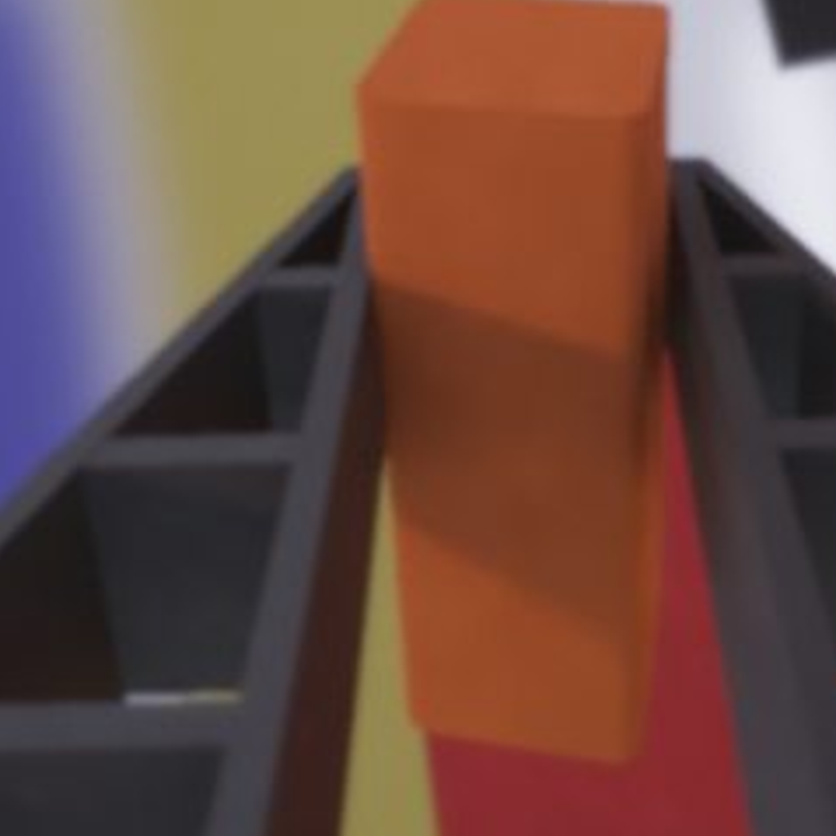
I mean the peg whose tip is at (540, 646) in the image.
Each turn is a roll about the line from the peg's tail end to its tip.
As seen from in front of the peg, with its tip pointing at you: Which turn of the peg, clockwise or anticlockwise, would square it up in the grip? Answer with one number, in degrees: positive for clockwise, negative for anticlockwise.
+12
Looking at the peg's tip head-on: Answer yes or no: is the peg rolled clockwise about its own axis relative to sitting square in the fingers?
no
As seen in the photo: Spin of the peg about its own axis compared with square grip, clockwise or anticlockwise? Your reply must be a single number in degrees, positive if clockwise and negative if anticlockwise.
+12
